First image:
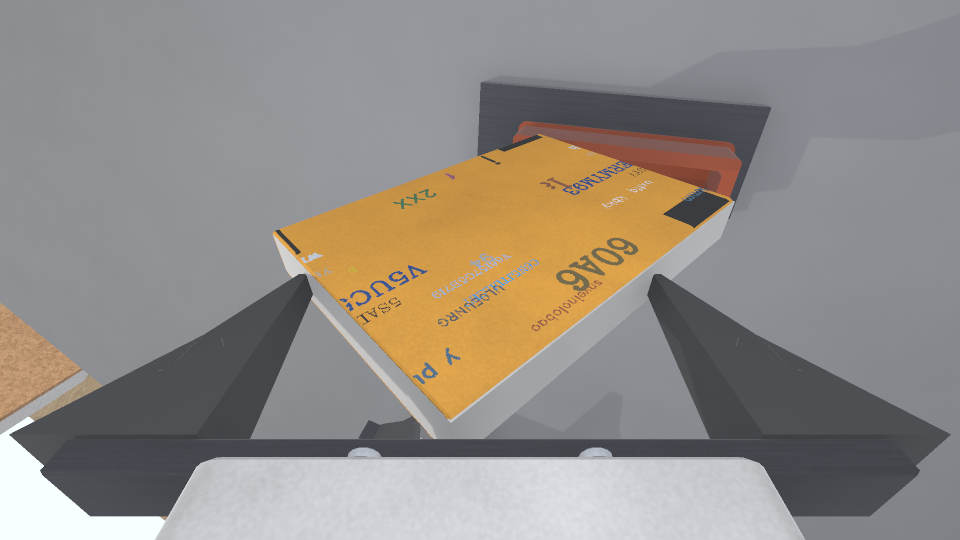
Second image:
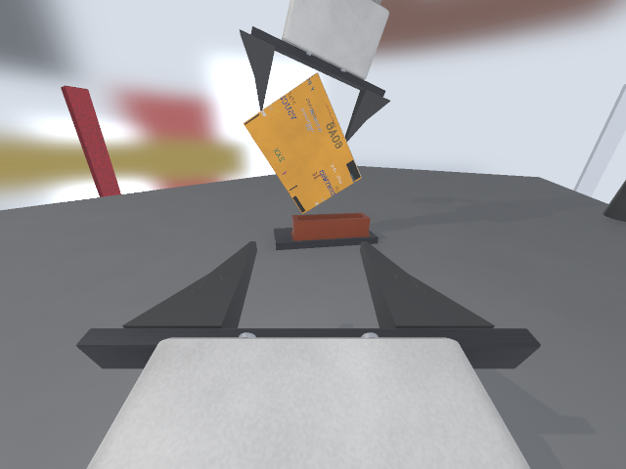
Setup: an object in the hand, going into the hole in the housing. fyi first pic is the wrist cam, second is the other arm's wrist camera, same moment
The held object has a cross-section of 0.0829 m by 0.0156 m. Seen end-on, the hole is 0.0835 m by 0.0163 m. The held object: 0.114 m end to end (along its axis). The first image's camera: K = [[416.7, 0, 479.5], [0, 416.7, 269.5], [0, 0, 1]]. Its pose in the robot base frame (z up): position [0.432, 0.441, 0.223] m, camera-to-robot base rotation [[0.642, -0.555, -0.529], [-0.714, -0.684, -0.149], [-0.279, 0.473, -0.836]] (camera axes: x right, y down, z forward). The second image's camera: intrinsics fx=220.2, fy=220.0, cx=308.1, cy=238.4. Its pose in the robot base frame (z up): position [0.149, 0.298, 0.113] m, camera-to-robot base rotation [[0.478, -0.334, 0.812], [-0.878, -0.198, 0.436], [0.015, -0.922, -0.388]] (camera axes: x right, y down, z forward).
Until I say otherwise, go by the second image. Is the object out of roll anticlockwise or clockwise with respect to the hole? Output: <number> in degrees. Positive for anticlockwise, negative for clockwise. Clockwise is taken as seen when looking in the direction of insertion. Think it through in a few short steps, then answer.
Across its leading end, its midline runs from [301, 211] to [359, 176]
Matched to the hole, that would run from [301, 212] to [359, 176]
So it's rolled about 1° clockwise
=> -1
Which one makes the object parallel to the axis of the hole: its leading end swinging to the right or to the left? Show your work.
Leading end at [330, 194]
50 mm back along its center line: [310, 158]
If it were straight, that would be at [332, 150]
The difference has a component of 20.7 px to the left
At about 0.89 px/mm, that's 20.7 / 0.89 = 23.3 mm
Its back end leans asin(23.3 / 50) = 28° that way, so its leading end points to the right
=> Left
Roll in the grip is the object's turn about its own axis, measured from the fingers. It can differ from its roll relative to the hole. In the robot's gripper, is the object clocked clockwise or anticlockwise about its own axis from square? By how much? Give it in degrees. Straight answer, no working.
1° anticlockwise
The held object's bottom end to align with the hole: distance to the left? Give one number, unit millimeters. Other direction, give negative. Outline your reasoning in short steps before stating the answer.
Leading end at [330, 194], hole at [330, 216]
Gap along the axis ≈ 26.8 mm
Pushed straight in, it lands at [328, 215]
Its miss has a component of 2.0 px to the left
Scale that way ≈ 0.79 px/mm
Offset = 2.0 / 0.79 = 2.5 mm
=> -2.5
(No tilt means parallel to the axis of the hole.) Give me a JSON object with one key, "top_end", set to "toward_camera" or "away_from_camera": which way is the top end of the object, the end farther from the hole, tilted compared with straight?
{"top_end": "toward_camera"}
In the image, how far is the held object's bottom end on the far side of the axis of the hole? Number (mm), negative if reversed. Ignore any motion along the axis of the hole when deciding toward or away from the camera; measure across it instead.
6.5
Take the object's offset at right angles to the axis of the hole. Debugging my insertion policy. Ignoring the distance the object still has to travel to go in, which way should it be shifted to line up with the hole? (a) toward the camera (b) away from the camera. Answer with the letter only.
a
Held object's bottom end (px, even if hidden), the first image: [616, 179]
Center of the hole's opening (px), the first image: [615, 177]
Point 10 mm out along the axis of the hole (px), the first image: [614, 184]
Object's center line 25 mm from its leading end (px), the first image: [575, 201]
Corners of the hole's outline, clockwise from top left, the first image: [524, 148], [723, 171], [710, 208], [521, 182]
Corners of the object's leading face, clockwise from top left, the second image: [300, 209], [357, 174], [361, 178], [302, 214]
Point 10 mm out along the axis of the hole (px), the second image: [331, 209]
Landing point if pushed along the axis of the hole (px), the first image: [617, 161]
